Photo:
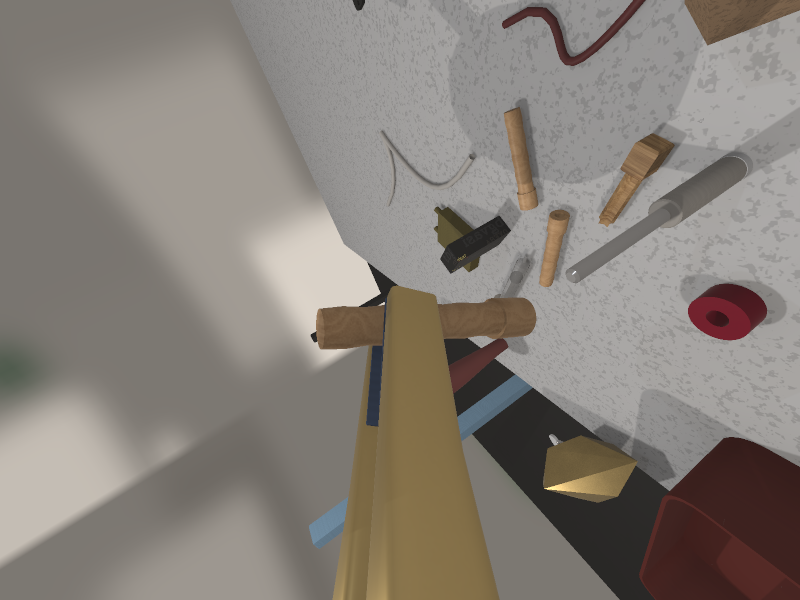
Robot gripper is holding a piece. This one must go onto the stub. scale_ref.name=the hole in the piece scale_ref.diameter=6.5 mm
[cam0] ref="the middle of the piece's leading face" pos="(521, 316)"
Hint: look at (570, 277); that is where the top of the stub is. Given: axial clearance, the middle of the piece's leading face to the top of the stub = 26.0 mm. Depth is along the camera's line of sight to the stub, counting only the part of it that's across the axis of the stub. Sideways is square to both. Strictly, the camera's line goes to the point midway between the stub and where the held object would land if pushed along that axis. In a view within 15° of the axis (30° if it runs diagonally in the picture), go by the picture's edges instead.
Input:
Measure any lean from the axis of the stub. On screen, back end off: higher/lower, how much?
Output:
Higher, 22°
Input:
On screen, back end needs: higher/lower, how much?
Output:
Lower, 22°
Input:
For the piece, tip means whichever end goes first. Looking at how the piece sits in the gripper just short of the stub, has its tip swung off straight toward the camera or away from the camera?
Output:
Its tip has swung 20° away from the camera.
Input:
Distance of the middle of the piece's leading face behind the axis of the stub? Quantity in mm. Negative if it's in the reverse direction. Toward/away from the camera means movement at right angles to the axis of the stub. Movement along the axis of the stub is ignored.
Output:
-1
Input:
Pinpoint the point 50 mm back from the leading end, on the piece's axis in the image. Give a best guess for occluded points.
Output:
(388, 324)
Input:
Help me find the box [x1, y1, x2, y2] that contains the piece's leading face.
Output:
[507, 297, 536, 336]
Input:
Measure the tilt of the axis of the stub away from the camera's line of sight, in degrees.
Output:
52°
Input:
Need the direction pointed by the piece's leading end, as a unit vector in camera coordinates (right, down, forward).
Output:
[0.91, -0.02, 0.42]
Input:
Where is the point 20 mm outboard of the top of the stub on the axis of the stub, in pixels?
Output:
(530, 304)
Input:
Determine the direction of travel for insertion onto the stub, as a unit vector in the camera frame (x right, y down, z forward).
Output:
[0.83, -0.50, 0.23]
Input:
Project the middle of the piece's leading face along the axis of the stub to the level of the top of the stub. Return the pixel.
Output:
(574, 280)
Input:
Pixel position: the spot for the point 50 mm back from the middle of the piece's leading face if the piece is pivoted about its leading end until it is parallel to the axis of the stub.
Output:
(401, 398)
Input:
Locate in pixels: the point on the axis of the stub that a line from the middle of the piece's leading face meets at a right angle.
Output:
(517, 313)
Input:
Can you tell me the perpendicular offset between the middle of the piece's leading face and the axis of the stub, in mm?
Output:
2 mm
